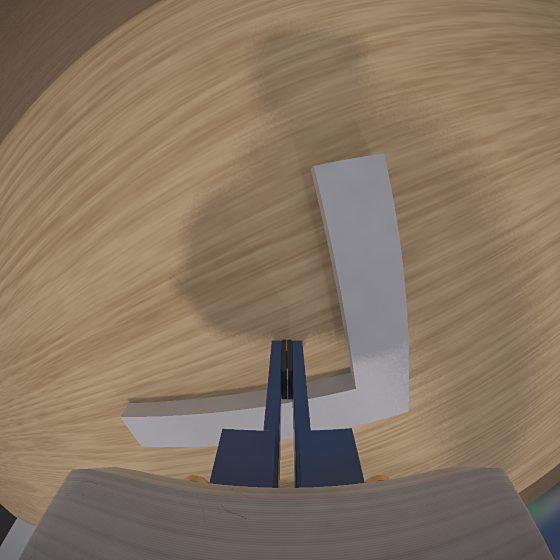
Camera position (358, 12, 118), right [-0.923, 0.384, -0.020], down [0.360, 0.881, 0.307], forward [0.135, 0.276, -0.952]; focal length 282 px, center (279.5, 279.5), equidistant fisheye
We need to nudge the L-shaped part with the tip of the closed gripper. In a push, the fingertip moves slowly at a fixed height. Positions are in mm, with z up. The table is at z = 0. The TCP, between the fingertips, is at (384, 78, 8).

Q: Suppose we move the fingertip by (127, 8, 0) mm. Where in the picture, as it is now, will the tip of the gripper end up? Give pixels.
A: (109, 412)

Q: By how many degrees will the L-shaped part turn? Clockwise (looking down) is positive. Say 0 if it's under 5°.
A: 0

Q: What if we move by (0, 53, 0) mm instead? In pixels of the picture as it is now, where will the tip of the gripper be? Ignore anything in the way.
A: (322, 425)

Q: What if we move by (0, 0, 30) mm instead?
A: (287, 396)
